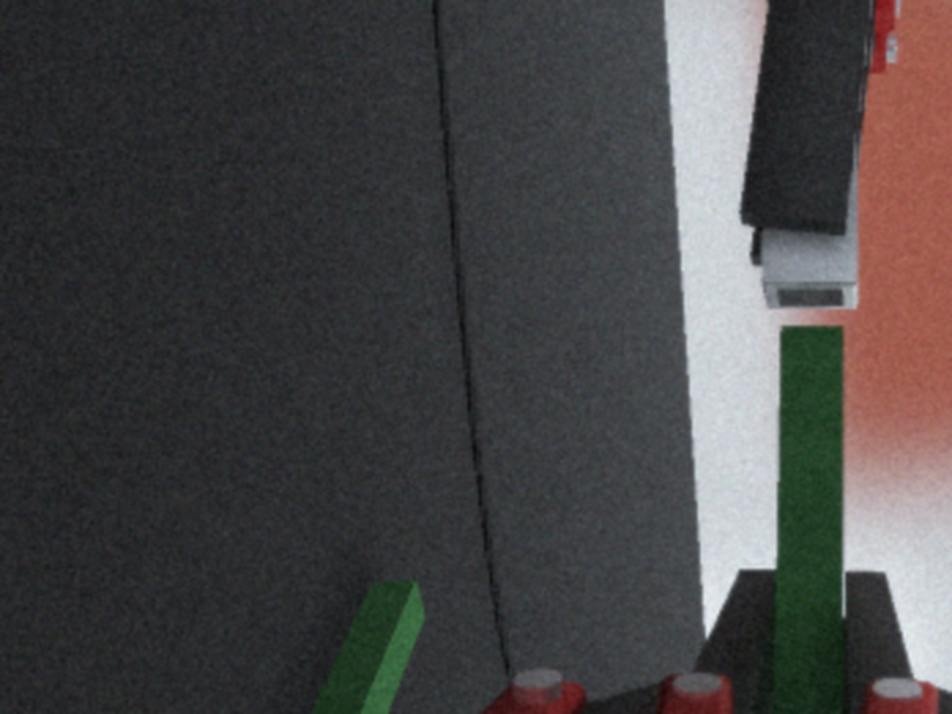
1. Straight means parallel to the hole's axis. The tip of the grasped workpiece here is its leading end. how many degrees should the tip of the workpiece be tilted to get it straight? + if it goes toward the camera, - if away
+2.6°
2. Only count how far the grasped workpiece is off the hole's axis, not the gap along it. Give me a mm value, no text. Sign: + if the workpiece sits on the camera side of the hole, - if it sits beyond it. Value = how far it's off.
-5.9
